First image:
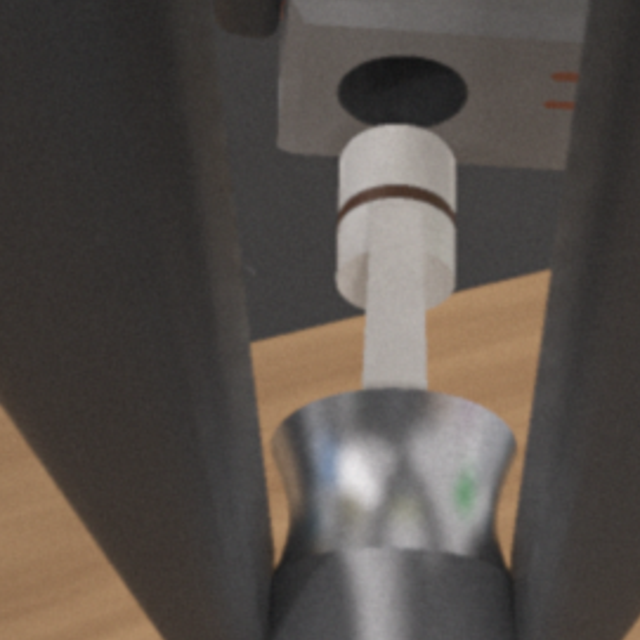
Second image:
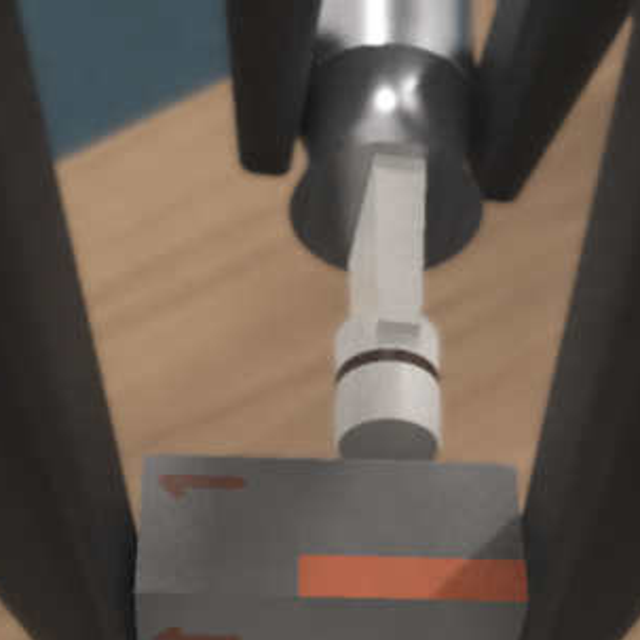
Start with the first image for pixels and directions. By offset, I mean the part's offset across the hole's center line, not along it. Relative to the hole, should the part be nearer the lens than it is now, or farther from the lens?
Farther
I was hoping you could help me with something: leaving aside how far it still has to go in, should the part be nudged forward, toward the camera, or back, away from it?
back
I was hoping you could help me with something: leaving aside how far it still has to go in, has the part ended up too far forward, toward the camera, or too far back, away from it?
forward
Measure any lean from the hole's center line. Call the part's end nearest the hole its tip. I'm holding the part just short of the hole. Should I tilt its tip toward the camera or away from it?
Toward the camera.
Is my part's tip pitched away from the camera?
Yes.
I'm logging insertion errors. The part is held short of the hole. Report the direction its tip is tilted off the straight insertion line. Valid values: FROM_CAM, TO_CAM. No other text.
FROM_CAM
